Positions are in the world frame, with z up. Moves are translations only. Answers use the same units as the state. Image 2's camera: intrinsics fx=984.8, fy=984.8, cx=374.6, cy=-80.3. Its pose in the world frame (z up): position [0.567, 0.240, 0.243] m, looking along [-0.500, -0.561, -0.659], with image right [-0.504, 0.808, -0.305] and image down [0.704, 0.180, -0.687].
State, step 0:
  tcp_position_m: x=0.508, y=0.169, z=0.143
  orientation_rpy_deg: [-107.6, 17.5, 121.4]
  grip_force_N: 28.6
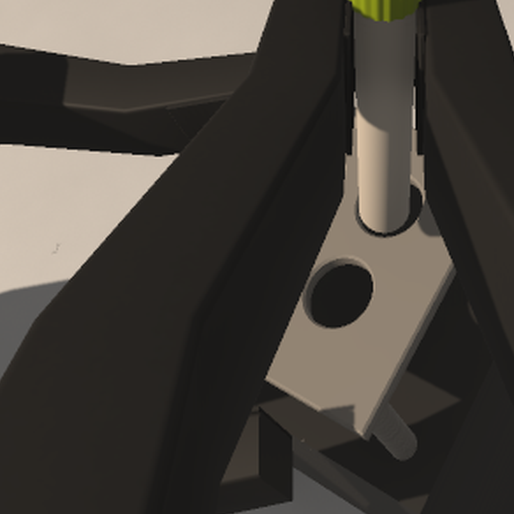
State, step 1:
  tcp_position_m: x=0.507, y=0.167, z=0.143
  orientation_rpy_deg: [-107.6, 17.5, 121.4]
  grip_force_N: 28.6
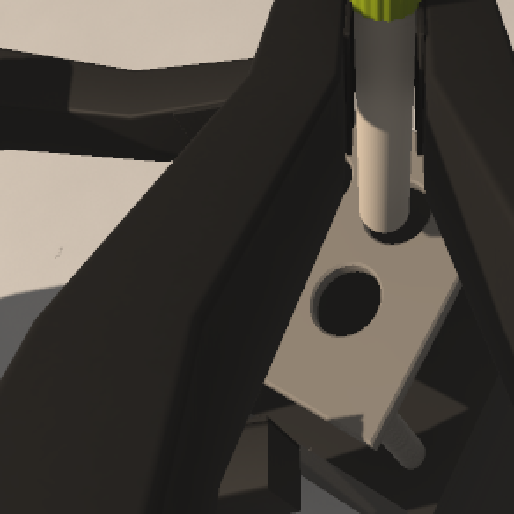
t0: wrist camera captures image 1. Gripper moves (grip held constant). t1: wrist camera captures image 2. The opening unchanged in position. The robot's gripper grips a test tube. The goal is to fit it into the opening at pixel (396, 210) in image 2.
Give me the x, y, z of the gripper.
x=0.507, y=0.167, z=0.143
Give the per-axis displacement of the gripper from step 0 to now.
x=-0.001, y=-0.002, z=0.000
